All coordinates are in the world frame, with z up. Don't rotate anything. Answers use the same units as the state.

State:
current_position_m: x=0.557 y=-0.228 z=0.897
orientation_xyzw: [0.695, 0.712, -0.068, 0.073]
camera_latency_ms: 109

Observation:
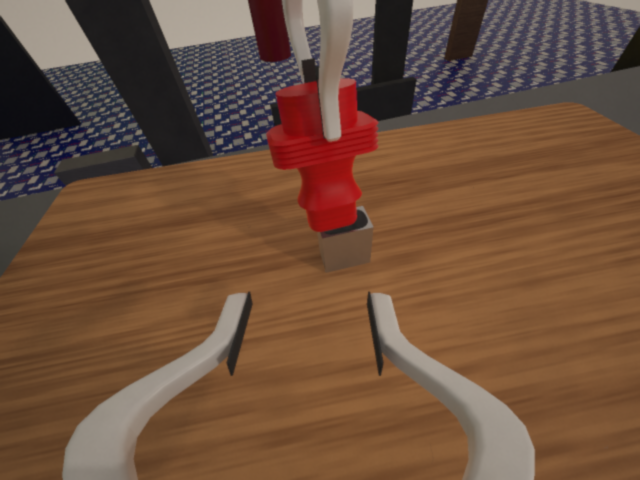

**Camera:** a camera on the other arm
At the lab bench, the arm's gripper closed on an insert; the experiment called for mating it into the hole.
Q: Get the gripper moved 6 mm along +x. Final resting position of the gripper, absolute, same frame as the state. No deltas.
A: x=0.563 y=-0.228 z=0.897
